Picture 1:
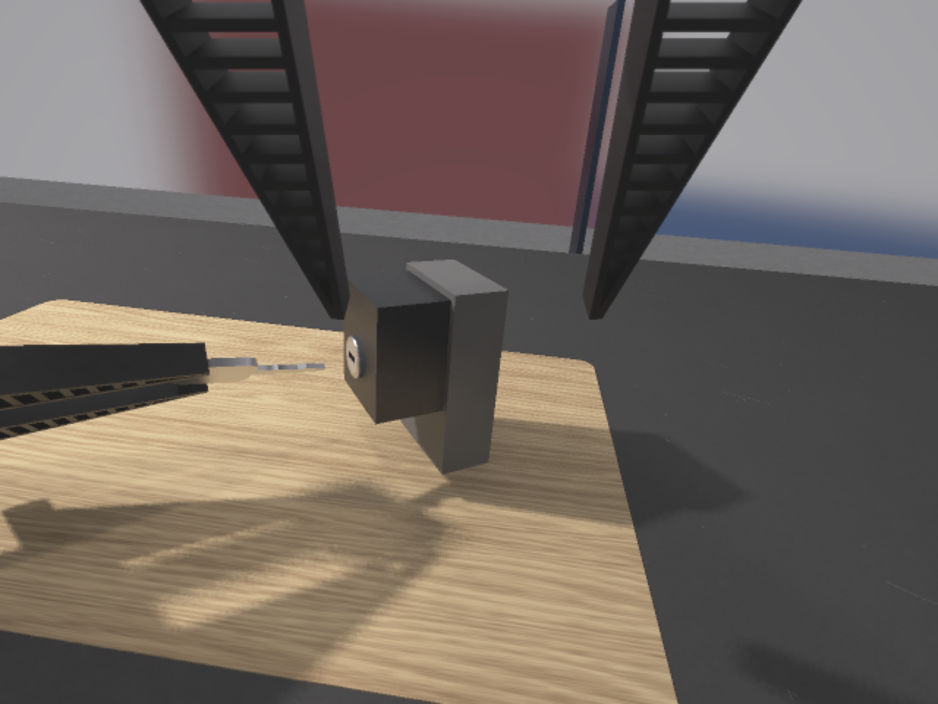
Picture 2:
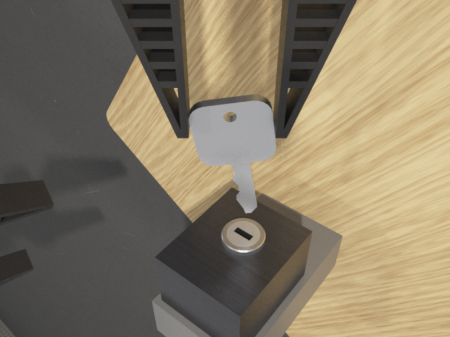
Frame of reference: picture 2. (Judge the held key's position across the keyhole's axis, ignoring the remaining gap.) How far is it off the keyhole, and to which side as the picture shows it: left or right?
1 mm to the right

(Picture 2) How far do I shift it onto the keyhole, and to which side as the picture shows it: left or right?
1 mm to the left

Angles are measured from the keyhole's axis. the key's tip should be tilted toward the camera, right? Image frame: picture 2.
yes

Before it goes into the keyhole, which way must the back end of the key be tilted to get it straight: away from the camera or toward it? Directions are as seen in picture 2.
The back end must be tilted 5° away from the camera.

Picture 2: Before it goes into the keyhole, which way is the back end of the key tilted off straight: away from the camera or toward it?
The back end is tilted 5° toward the camera.

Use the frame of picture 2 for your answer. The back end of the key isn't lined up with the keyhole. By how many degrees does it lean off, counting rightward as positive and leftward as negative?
-8°

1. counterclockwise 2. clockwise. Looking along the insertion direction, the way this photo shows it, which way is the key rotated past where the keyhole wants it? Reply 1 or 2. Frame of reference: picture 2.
1

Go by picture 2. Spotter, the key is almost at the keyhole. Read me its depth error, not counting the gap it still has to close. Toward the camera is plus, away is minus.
-2 mm

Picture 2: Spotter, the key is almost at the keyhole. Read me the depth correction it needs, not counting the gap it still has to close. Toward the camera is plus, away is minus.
+2 mm
